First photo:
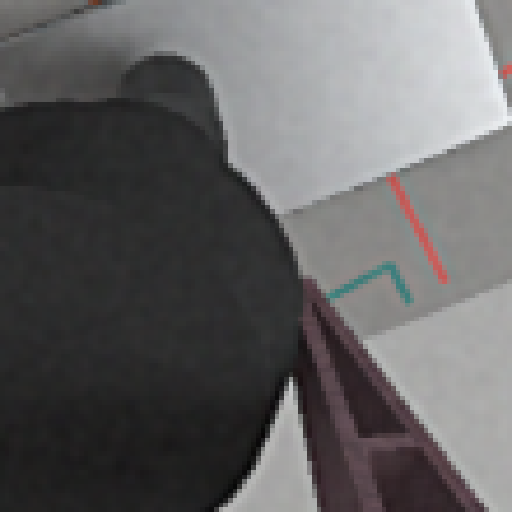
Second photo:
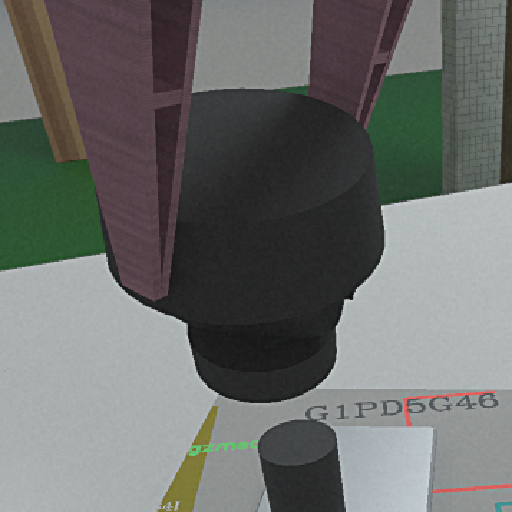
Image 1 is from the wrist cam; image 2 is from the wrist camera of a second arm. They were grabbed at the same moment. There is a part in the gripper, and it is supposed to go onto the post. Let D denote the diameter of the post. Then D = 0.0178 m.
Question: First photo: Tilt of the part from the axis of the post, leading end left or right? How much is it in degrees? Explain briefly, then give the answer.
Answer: Leading end at x=127, y=200
30 mm back along its center line: x=71, y=325
If it were straight, that would be at x=120, y=286
The difference has a component of 48.3 px left
At about 10.01 px/mm, that's 48.3 / 10.01 = 4.8 mm
Its rear end leans asin(4.8 / 30) = 9° that way, so its leading end points right
So: 9° right

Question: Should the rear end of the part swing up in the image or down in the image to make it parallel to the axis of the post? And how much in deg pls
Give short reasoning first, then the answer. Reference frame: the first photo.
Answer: Leading end at x=127, y=200
30 mm back along its center line: x=71, y=325
If it were straight, that would be at x=120, y=286
The difference has a component of 43.5 px down in the image
At about 9.1 px/mm, that's 43.5 / 9.1 = 4.8 mm
Its rear end leans asin(4.8 / 30) = 9° that way, so its leading end points up in the image
So: 9° up
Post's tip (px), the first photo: x=167, y=152
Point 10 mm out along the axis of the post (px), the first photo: x=168, y=170
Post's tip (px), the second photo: x=297, y=441
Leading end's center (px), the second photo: x=266, y=355
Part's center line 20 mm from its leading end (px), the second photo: x=253, y=269
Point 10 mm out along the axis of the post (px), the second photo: x=290, y=404
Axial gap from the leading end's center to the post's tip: 24.7 mm
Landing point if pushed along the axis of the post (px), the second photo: x=284, y=454
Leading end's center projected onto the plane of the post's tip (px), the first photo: x=131, y=152

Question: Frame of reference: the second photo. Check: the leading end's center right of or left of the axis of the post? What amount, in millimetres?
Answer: 3.1 mm left

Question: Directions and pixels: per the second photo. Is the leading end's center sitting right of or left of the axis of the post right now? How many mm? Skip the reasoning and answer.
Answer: 3.1 mm left
